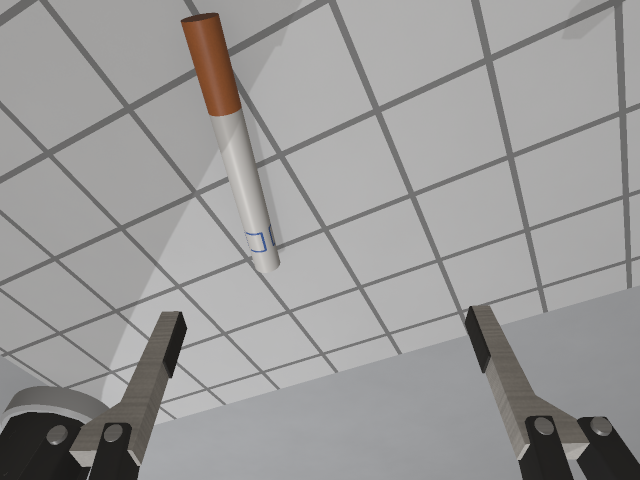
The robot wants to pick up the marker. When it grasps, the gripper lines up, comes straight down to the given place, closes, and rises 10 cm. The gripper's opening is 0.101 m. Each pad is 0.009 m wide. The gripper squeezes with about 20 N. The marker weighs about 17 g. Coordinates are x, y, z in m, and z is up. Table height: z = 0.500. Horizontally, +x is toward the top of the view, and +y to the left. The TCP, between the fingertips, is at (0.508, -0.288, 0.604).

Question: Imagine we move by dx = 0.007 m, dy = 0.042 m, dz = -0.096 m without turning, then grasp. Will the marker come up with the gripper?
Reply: Yes

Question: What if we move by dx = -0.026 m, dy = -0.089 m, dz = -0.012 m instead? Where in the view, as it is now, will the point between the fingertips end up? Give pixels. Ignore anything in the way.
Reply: (536, 335)
